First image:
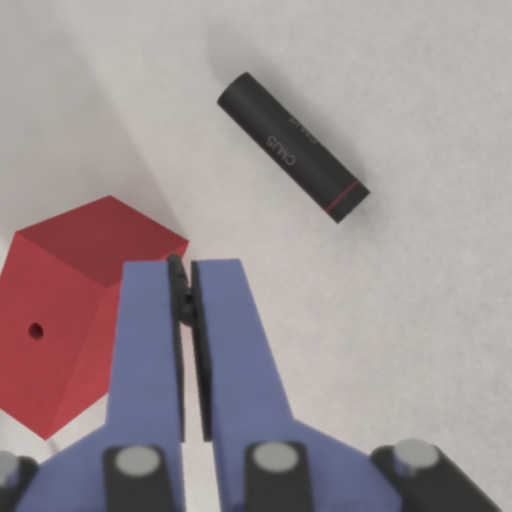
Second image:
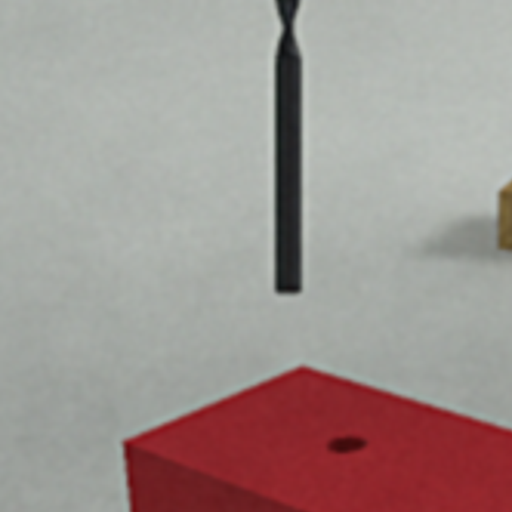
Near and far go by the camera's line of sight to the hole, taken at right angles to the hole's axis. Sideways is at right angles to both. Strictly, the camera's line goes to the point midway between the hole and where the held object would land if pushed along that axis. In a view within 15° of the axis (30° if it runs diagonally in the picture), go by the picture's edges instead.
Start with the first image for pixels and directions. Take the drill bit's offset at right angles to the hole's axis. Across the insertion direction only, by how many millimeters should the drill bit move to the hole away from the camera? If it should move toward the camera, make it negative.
+43.0 mm
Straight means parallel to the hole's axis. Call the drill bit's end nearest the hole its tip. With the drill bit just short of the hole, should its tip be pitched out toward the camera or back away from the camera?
Out toward the camera
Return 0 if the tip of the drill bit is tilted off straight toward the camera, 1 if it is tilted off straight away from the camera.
1
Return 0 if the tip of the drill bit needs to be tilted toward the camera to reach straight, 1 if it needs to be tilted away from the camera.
0
